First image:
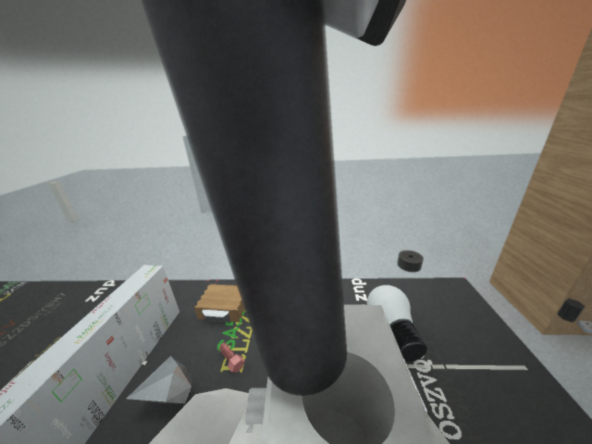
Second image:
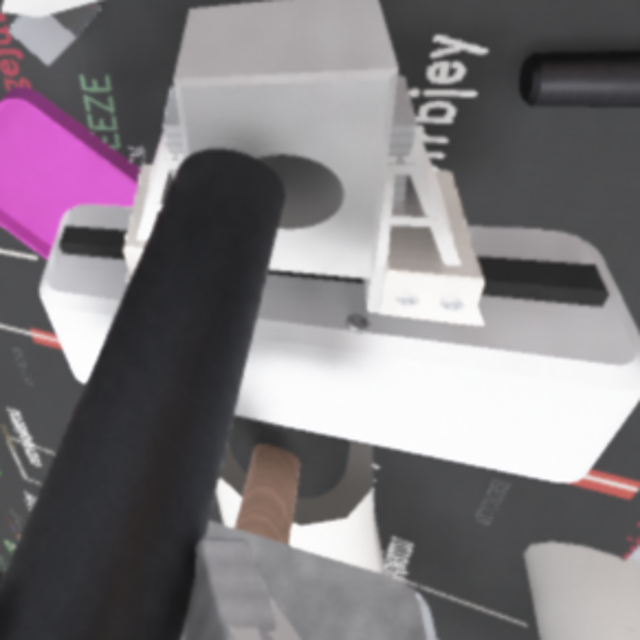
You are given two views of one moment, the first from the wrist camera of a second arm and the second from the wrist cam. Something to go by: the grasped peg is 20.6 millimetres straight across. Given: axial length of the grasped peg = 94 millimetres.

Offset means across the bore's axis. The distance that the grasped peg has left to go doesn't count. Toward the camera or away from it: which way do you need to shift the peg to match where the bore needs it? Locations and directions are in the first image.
Toward

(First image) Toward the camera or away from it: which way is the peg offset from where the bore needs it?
Away

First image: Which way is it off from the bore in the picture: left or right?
Left

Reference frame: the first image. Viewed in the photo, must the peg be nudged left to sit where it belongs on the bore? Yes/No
No

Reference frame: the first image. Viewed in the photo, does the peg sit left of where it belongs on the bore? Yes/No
Yes

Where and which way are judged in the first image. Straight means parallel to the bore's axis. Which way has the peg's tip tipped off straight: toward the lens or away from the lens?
Away from the lens, by 3°.

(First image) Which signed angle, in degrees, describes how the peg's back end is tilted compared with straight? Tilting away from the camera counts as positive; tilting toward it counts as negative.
-3°

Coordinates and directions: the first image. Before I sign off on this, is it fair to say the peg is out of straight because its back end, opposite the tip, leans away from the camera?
No

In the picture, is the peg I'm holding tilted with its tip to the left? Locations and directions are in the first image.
No
